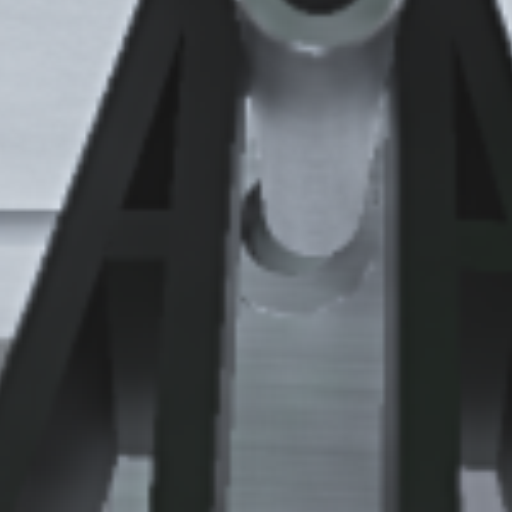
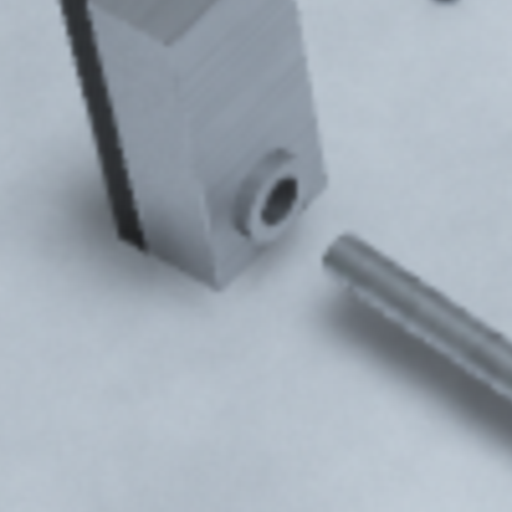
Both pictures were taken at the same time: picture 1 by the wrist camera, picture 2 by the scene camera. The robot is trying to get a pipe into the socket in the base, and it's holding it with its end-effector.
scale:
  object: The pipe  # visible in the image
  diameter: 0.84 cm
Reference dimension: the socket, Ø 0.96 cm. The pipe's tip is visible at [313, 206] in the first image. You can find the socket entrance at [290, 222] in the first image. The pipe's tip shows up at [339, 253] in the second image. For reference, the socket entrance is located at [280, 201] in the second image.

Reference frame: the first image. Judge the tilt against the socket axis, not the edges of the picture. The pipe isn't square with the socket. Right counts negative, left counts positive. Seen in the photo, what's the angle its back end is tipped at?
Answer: -4°
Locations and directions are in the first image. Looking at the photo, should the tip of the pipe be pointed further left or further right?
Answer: It should be pointed further right.
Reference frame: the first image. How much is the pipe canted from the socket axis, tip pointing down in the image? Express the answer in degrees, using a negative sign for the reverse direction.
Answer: 0
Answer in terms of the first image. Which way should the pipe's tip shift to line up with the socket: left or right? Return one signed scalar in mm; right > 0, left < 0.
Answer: -3
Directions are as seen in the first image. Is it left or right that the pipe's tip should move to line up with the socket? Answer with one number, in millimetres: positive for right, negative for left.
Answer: -3
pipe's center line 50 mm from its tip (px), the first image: [315, 120]
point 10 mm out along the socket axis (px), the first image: [280, 210]
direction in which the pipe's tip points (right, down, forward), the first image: [0.05, 0.19, 0.98]
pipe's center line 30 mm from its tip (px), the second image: [471, 343]
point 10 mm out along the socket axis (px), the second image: [325, 227]
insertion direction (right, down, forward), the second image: [-0.83, -0.46, 0.33]
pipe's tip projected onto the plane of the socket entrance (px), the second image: [267, 213]
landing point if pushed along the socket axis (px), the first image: [326, 226]
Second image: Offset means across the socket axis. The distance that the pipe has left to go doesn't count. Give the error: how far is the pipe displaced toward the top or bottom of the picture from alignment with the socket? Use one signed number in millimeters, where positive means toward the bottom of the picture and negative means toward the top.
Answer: +3 mm
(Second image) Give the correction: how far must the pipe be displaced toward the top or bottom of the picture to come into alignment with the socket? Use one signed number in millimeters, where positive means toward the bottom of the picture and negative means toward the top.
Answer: -3 mm
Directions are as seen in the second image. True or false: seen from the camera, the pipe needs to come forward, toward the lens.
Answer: False
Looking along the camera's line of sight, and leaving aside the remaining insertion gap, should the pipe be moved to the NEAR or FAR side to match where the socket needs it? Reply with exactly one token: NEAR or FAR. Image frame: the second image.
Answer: FAR
